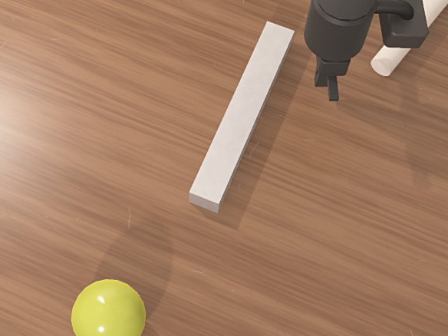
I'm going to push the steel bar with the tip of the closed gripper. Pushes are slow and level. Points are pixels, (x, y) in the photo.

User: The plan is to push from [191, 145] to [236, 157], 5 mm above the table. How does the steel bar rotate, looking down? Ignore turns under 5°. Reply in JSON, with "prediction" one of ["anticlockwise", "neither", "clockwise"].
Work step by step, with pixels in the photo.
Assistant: In the photo, it goes mostly right.
The center of mass is at [243, 113].
The push's line passes below the center of mass.
Pushing right, below the center of mass, turns it counterclockwise.
Answer: {"prediction": "anticlockwise"}
